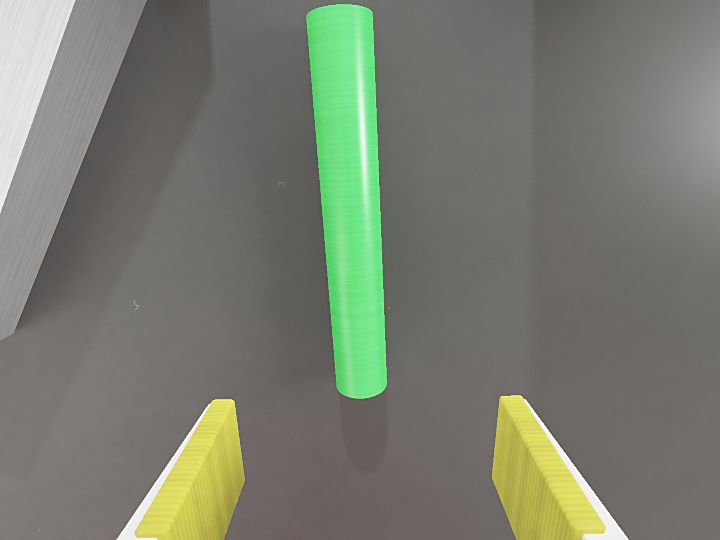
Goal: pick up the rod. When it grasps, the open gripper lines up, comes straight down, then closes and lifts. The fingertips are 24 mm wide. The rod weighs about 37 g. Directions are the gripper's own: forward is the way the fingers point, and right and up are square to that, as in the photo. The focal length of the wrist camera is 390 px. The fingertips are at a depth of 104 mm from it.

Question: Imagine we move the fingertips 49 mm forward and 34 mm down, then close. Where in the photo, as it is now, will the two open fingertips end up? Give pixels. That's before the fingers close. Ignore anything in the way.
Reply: [284, 424] and [449, 422]

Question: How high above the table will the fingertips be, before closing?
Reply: 12 mm

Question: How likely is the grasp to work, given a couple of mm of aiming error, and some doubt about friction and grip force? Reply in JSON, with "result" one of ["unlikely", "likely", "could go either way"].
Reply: {"result": "unlikely"}

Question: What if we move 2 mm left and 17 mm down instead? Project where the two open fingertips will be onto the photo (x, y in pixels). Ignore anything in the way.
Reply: [238, 489] and [481, 487]

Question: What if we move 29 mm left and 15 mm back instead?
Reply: [94, 489] and [387, 486]

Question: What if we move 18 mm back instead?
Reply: [216, 497] and [520, 494]

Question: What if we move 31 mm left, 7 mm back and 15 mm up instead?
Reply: [97, 412] and [379, 408]
